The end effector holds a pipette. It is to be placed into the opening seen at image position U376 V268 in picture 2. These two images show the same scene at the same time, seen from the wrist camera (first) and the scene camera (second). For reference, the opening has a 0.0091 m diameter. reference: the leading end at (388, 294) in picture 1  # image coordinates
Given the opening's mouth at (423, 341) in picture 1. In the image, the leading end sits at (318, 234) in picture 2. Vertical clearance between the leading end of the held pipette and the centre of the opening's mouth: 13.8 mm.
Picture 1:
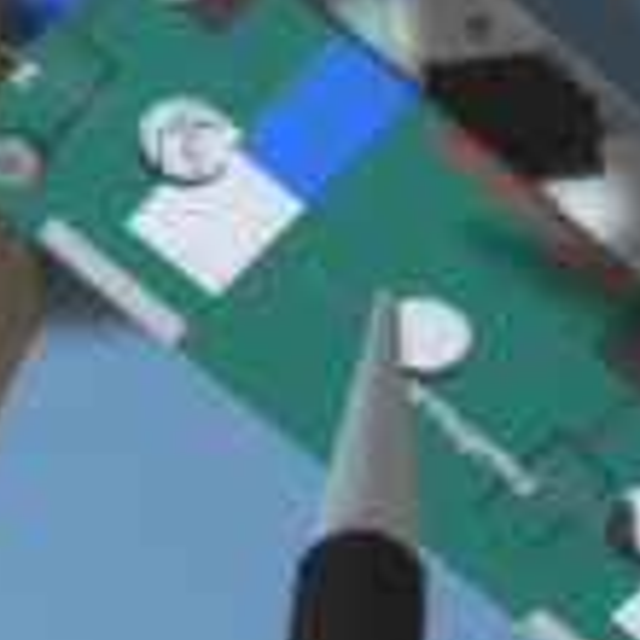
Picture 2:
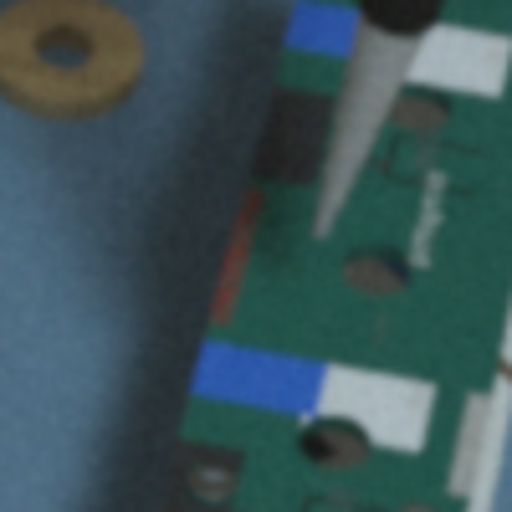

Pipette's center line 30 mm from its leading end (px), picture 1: (366, 530)
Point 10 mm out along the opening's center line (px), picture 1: (418, 391)
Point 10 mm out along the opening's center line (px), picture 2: (386, 212)
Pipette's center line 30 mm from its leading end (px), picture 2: (385, 43)
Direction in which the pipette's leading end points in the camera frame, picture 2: [-0.19, 0.68, 0.71]
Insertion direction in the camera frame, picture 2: [-0.02, 0.62, 0.78]
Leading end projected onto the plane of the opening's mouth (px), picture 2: (306, 312)
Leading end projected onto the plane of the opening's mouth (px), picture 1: (397, 229)
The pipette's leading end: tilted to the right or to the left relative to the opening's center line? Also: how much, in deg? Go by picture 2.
Left, 8.3°
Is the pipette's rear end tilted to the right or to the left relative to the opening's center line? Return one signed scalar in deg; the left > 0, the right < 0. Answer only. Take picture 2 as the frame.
-8.3
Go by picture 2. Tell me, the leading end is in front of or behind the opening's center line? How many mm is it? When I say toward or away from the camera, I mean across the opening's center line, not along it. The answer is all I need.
In front, 9 mm
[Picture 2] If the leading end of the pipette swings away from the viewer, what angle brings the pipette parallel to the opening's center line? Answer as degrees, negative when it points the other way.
6.6
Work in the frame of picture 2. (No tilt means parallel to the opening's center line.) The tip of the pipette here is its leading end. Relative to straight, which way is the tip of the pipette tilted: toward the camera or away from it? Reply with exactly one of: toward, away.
toward
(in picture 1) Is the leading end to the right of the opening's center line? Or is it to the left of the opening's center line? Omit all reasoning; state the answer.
Left
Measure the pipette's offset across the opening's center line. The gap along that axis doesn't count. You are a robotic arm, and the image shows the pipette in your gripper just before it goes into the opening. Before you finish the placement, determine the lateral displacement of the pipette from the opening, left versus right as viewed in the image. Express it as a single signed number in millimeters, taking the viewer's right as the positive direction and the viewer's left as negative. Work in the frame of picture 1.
-4 mm
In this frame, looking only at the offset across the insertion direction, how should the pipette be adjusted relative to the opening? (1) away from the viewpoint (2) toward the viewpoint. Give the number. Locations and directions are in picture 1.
1
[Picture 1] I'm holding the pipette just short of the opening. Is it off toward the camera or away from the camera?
It's off toward the camera.
